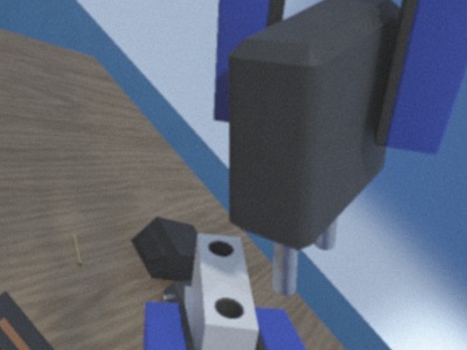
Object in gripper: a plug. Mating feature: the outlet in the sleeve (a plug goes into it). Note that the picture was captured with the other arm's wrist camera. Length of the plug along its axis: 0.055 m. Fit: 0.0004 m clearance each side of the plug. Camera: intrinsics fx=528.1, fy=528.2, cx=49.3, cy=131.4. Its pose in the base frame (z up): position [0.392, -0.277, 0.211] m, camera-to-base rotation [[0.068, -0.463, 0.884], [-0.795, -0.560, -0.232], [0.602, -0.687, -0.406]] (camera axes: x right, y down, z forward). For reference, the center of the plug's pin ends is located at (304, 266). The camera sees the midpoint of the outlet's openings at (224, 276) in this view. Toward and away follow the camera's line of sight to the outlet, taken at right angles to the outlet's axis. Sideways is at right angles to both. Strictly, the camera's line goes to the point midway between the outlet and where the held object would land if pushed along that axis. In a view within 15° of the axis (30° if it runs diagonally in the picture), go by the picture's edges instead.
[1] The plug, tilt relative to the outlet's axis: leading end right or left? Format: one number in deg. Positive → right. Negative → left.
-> 7

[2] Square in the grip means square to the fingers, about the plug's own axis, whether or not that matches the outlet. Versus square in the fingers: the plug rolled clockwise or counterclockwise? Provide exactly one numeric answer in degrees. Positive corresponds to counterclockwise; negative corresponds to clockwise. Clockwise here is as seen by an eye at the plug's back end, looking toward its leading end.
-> -18

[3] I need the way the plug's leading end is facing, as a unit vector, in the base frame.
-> [-0.06, -0.71, -0.70]

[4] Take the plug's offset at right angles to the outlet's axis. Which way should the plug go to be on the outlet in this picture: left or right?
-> left

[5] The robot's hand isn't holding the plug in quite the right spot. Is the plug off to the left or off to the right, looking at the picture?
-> It's off to the right.

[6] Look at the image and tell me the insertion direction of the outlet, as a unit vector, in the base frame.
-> [0.00, -0.63, -0.77]

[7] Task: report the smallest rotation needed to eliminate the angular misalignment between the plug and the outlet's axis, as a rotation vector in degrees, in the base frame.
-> [6, -3, 2]

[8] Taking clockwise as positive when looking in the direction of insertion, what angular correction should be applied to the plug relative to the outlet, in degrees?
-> -37°

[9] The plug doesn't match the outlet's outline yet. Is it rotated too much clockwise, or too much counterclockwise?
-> It's rotated too much clockwise.

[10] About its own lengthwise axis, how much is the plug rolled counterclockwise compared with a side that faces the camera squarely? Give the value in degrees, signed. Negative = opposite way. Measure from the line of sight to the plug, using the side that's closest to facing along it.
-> -22

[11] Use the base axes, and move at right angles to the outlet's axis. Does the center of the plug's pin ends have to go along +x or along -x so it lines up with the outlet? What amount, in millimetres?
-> +x, 0.2 mm
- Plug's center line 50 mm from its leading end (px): (319, 42)
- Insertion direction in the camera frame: [0.04, 0.89, 0.46]
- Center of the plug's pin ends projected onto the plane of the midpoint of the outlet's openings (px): (302, 278)
